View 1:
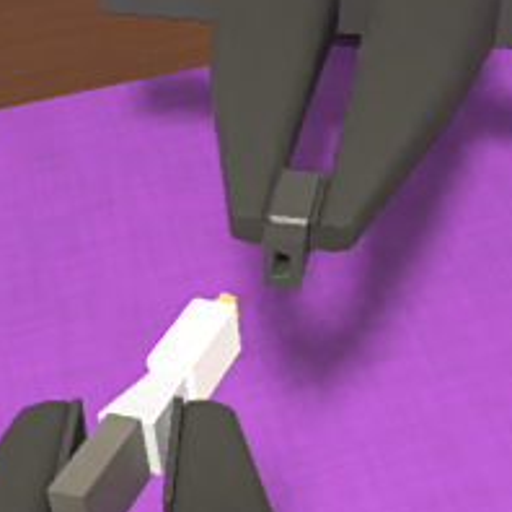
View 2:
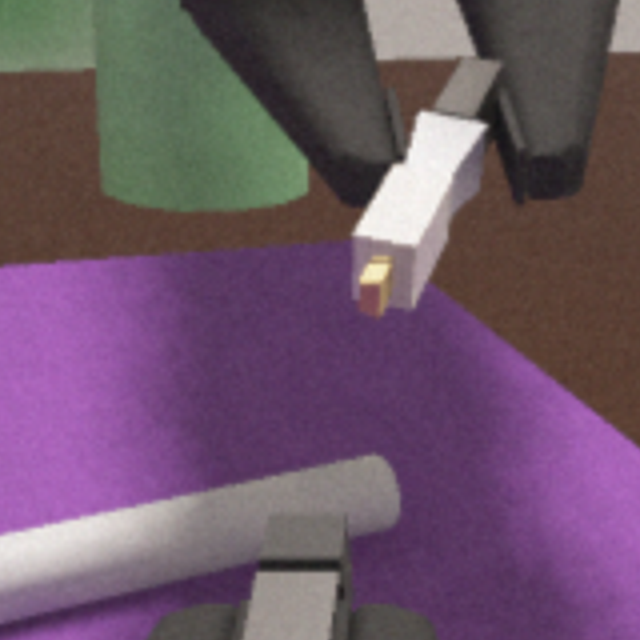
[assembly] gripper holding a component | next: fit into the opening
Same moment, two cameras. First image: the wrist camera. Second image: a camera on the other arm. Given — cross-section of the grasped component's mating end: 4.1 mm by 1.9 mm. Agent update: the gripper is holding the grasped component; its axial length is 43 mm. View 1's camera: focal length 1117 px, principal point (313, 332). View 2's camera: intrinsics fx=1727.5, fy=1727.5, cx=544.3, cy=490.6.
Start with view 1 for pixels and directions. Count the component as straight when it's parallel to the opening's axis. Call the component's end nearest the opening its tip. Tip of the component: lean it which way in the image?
Left
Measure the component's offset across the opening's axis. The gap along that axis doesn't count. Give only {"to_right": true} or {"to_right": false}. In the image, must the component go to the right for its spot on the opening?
{"to_right": true}
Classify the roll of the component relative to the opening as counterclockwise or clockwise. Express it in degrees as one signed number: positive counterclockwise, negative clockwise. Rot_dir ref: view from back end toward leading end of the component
+6
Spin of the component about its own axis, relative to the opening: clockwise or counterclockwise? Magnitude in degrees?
Counterclockwise, 6°
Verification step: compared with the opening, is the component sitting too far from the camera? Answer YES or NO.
NO
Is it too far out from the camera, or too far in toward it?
Too far in toward the camera, 8.2 mm.
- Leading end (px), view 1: (231, 306)
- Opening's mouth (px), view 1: (281, 265)
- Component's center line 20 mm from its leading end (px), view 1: (166, 394)
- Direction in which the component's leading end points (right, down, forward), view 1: [0.33, -0.54, 0.77]
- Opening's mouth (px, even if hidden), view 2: (312, 556)
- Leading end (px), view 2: (369, 298)
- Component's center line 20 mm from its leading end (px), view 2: (426, 194)
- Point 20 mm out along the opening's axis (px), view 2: (335, 415)
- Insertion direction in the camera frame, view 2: [0.00, 0.60, -0.80]
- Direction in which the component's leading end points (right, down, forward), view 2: [-0.20, 0.59, -0.78]
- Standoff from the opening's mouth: 24.9 mm
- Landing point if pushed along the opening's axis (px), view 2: (344, 463)
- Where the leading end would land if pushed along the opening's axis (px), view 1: (262, 211)
